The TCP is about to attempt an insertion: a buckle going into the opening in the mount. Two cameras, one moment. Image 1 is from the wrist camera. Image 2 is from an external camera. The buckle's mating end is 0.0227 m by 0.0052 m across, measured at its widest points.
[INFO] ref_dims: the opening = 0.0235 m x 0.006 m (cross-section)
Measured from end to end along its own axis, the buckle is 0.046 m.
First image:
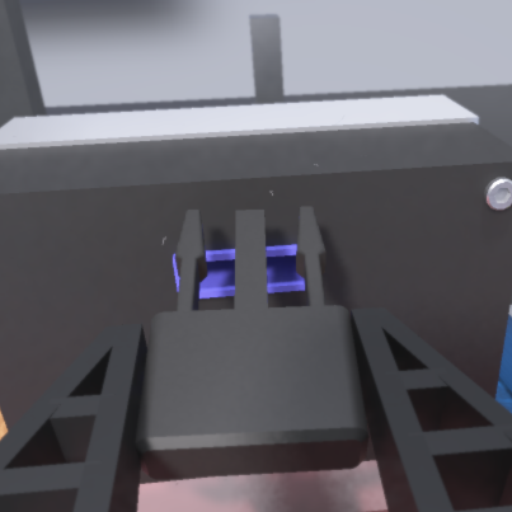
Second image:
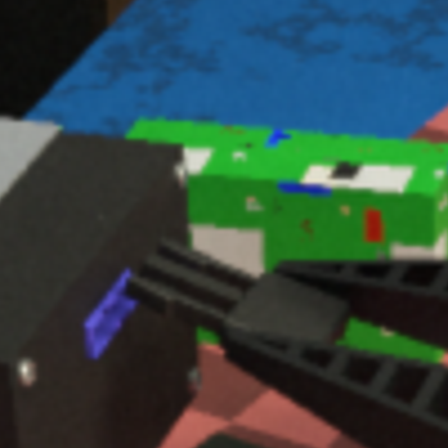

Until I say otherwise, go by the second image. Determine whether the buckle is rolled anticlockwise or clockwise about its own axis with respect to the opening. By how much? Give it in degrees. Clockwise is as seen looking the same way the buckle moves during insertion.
1° clockwise
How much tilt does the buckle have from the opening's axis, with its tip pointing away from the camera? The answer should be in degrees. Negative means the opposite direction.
-6
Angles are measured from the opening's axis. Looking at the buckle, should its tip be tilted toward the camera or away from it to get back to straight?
away
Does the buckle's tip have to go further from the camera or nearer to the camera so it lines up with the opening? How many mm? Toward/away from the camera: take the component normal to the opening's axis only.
5.1 mm further
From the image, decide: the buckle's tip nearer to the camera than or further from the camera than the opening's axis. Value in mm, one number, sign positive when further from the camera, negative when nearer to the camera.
-5.1
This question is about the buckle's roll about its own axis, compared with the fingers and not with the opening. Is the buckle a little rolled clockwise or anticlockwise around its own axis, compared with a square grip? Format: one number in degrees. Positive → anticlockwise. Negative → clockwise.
0
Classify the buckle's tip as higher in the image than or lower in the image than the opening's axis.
Higher
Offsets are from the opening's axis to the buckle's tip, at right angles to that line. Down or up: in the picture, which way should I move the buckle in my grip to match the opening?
down
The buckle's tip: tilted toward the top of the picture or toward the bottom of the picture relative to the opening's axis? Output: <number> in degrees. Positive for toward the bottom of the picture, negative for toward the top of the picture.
-15
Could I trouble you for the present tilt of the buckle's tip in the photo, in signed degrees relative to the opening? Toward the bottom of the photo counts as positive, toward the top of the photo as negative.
-15°
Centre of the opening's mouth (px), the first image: [246, 273]
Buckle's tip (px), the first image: [251, 221]
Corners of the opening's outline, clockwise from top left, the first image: [180, 263], [309, 253], [310, 283], [184, 293]
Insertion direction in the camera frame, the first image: [-0.12, -0.54, 0.84]
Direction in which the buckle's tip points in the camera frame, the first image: [-0.07, -0.75, 0.66]
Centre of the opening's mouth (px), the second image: [114, 315]
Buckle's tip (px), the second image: [143, 266]
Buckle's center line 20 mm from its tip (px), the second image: [223, 300]
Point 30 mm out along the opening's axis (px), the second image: [238, 331]
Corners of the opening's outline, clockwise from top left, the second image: [132, 278], [134, 302], [96, 352], [93, 328]
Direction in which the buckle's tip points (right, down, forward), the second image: [-0.90, -0.40, 0.19]
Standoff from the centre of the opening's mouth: 7.5 mm
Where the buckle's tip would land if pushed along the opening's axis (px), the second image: [112, 263]
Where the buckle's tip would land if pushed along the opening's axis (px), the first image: [249, 206]
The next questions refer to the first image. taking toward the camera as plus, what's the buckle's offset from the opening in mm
+12.6 mm
